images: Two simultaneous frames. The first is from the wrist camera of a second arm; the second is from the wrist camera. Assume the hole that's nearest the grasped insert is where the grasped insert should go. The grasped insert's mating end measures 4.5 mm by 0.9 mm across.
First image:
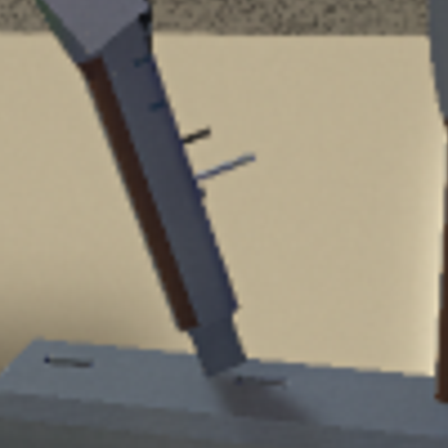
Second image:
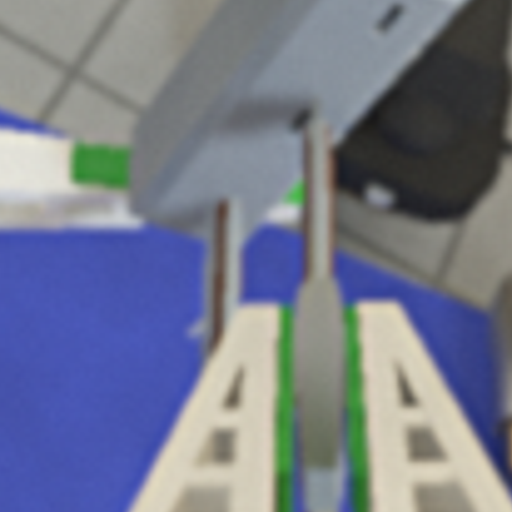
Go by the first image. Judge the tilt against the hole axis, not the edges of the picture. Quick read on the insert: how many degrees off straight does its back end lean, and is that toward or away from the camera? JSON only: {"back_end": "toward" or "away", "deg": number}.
{"back_end": "toward", "deg": 3.4}
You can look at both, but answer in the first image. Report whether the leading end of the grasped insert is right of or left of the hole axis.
Left
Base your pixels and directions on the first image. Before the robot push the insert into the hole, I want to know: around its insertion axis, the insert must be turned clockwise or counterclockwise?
Clockwise
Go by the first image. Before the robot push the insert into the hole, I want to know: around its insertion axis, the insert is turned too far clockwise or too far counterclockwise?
Too far counterclockwise
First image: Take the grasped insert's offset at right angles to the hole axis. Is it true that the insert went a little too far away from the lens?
Yes
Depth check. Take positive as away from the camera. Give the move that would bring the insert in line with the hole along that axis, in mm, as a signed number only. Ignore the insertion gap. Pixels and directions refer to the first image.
-1.4
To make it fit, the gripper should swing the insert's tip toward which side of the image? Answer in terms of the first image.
Left
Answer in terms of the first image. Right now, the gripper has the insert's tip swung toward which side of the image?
Right
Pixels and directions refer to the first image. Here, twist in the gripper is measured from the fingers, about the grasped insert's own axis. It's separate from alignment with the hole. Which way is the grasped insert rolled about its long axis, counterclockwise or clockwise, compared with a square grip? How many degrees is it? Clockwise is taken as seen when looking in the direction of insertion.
Hard to tell from this view: somewhere between 10.0 degrees clockwise and 21.0 degrees counterclockwise. I'd look again from closer, or from another side.
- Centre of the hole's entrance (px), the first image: (261, 380)
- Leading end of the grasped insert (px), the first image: (225, 368)
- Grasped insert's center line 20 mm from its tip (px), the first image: (160, 185)
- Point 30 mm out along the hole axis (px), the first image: (255, 73)
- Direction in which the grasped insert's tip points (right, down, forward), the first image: [0.28, 0.79, 0.54]
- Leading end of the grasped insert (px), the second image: (317, 112)
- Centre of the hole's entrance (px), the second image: (299, 123)
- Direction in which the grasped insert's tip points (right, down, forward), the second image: [0.00, -0.70, 0.71]
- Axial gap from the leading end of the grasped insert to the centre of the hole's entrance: 0.8 mm
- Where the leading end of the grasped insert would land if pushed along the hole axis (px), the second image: (317, 107)
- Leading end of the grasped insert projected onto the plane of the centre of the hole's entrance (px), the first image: (226, 375)
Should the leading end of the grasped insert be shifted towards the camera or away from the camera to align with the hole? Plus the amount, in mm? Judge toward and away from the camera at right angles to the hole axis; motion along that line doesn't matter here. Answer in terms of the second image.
3.1 mm away
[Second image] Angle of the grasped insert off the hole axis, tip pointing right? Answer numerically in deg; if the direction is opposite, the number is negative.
-0.1
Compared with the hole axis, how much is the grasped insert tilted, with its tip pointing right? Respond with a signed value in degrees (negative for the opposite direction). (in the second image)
-0.1
